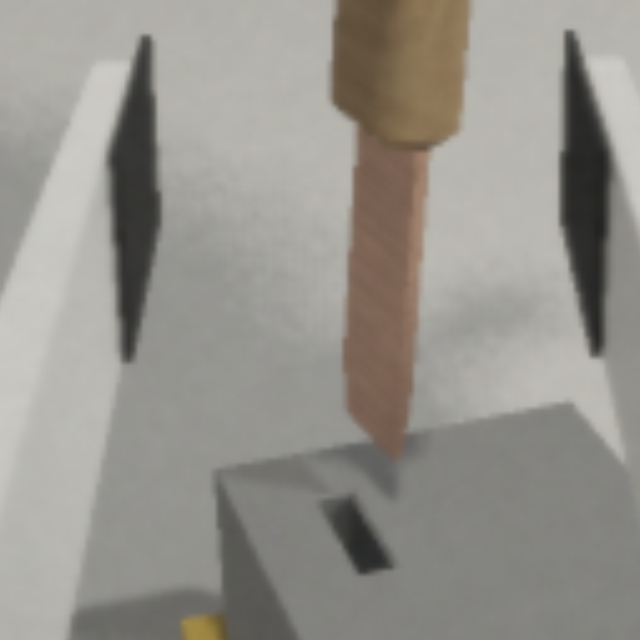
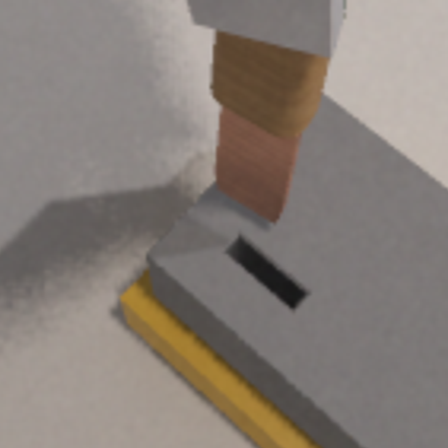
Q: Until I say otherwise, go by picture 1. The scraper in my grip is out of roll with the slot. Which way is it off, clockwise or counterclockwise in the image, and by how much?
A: Counterclockwise, by 9°.
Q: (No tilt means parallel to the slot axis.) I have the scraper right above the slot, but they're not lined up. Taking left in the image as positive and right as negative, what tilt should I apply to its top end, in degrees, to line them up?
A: 5°
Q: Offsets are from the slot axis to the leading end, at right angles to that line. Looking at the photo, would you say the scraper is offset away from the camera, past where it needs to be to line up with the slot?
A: Yes
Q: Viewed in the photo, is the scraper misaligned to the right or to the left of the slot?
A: Right
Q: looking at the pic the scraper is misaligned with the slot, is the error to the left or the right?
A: to the right
